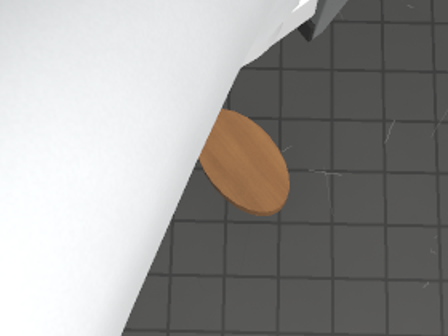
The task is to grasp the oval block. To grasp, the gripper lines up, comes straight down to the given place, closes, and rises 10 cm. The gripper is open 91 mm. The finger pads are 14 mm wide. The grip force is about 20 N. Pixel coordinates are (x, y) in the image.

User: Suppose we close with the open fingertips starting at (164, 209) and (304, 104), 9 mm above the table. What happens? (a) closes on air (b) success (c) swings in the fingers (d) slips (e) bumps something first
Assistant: b
